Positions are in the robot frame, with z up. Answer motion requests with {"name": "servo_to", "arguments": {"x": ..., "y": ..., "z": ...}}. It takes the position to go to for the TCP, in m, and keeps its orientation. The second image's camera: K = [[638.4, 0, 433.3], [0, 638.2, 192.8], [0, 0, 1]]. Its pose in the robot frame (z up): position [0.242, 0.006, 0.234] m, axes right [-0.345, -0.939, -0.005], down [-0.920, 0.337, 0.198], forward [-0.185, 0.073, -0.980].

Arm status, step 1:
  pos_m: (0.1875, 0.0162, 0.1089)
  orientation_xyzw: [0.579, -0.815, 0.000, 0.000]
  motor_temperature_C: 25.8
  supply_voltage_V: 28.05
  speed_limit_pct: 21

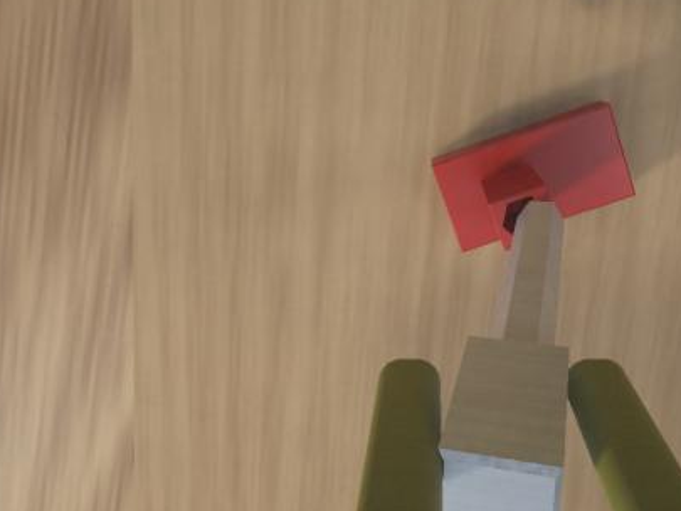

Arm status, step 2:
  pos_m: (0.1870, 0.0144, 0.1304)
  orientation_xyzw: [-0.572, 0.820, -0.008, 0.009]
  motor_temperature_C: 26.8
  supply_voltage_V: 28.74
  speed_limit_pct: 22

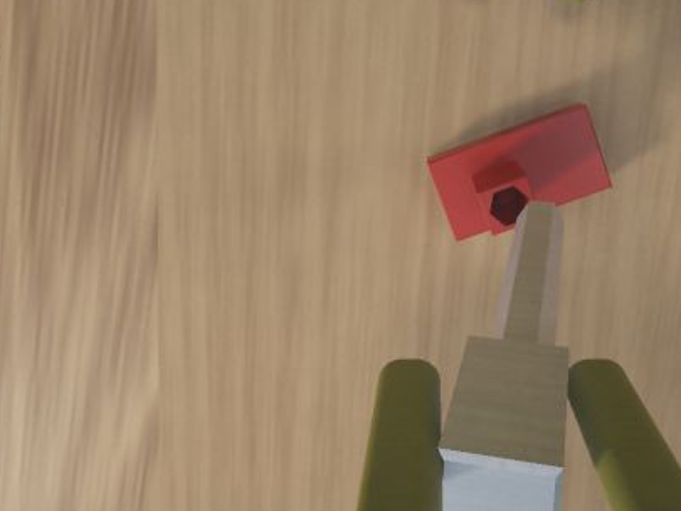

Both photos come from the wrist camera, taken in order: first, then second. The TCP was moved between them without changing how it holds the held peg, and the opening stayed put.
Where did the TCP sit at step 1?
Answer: (0.1875, 0.0162, 0.1089)
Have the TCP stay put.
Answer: {"name": "servo_to", "arguments": {"x": 0.1870, "y": 0.0144, "z": 0.1304}}
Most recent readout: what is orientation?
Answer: [-0.572, 0.820, -0.008, 0.009]
